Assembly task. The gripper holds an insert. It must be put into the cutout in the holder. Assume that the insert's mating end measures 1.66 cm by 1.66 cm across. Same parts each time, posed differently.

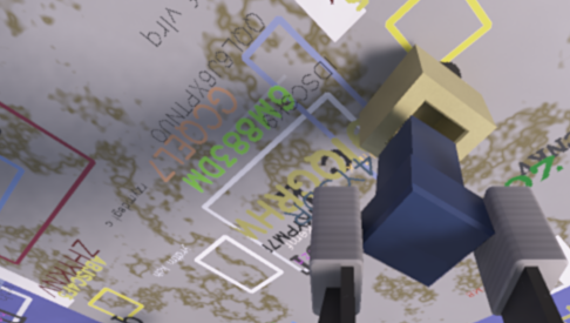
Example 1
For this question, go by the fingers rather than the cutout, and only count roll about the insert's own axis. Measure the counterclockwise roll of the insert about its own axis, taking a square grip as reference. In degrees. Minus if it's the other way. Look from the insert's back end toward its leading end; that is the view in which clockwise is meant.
-31
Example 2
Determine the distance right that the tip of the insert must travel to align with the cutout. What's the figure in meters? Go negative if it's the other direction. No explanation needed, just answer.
0.0038
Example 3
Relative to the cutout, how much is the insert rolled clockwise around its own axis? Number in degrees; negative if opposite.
-3
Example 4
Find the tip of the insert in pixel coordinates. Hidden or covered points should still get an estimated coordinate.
(416, 148)
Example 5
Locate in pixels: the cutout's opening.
(426, 137)

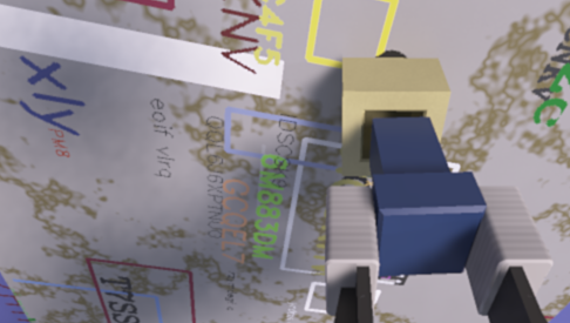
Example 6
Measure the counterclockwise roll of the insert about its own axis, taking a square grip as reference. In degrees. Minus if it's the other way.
0
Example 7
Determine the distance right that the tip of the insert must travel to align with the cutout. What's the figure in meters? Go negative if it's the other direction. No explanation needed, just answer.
-0.0017
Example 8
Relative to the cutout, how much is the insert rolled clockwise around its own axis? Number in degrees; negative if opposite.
0
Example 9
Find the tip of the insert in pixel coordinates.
(397, 140)
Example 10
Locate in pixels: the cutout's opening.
(391, 137)

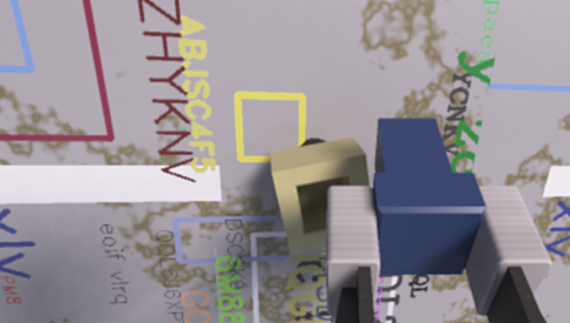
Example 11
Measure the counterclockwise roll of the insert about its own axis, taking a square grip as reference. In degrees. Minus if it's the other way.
0
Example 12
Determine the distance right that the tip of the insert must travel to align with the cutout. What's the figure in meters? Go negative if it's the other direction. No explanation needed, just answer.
-0.0229
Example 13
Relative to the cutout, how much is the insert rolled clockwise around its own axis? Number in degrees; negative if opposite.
7
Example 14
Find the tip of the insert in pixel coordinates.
(403, 140)
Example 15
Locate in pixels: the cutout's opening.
(326, 206)

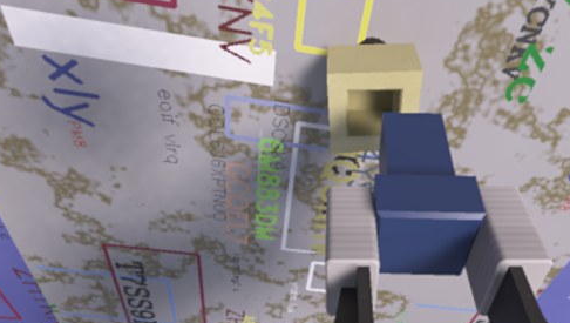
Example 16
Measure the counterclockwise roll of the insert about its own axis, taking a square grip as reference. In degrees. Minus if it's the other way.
0
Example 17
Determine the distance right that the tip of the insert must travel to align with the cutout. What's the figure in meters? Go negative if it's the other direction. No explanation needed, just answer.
-0.0098
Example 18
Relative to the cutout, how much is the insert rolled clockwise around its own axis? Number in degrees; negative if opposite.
2
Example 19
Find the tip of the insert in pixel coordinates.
(408, 134)
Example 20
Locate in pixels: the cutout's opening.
(373, 115)

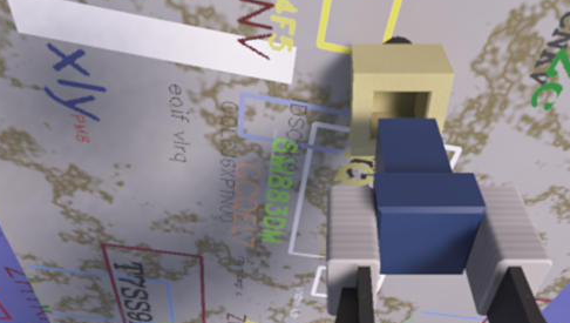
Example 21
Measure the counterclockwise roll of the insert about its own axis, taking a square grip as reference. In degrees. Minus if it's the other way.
0
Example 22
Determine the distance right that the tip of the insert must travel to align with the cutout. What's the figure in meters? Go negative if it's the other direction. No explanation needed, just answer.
0.0000
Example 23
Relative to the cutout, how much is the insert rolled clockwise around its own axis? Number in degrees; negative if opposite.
0
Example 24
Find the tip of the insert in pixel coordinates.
(403, 140)
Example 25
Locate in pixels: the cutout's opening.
(398, 117)

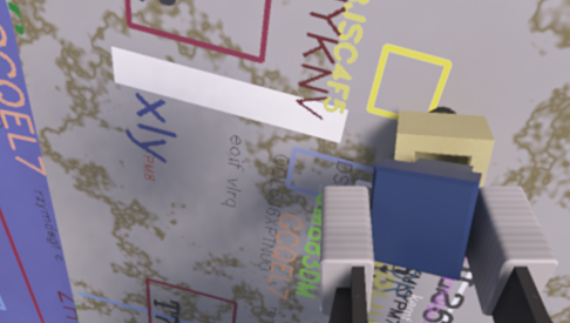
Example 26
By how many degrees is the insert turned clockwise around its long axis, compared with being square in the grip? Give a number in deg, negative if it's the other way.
5
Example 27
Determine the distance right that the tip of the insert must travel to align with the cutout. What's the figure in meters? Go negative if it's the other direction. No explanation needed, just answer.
-0.0010
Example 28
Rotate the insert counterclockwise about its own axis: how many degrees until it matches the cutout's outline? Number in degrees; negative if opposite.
0
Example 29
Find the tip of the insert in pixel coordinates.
(441, 187)
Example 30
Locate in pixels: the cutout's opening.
(438, 179)

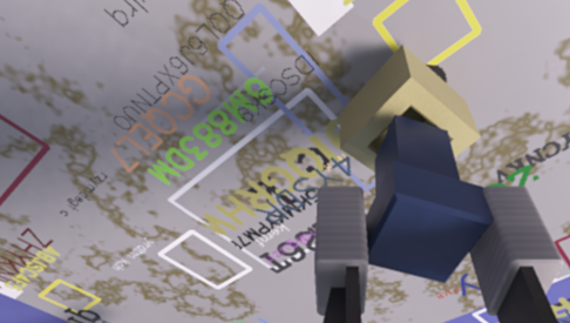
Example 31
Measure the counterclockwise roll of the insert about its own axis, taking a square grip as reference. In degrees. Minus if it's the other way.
-17
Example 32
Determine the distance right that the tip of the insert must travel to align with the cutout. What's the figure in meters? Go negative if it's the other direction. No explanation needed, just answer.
0.0001
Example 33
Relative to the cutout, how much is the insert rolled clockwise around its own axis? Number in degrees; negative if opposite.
-22
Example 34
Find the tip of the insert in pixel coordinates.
(409, 144)
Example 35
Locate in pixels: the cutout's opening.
(409, 143)

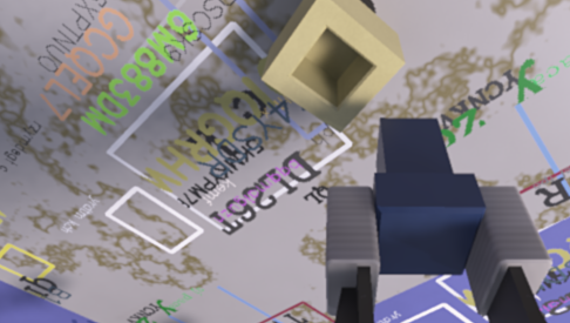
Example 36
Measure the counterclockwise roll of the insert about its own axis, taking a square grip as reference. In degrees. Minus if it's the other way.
0
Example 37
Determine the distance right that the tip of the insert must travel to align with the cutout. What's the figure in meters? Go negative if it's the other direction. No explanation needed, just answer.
-0.0196
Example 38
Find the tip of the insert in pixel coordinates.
(404, 140)
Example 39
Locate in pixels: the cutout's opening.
(332, 71)
